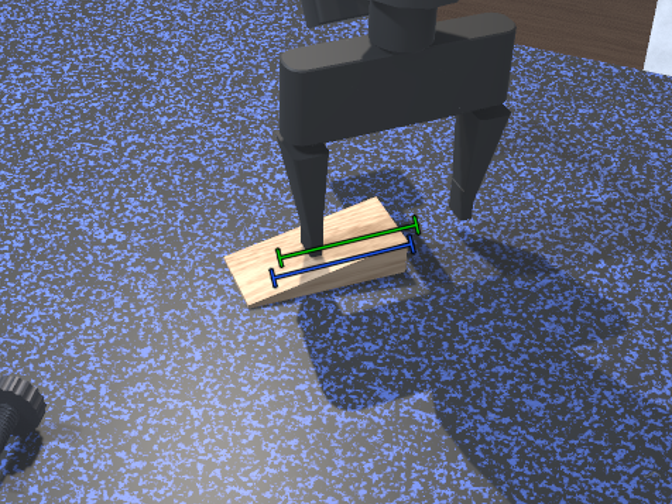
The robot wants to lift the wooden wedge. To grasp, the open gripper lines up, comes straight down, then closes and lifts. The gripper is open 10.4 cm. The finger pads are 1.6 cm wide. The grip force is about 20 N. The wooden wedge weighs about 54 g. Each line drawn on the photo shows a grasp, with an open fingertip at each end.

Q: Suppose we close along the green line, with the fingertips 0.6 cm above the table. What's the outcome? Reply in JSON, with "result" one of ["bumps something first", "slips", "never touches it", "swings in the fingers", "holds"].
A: {"result": "bumps something first"}
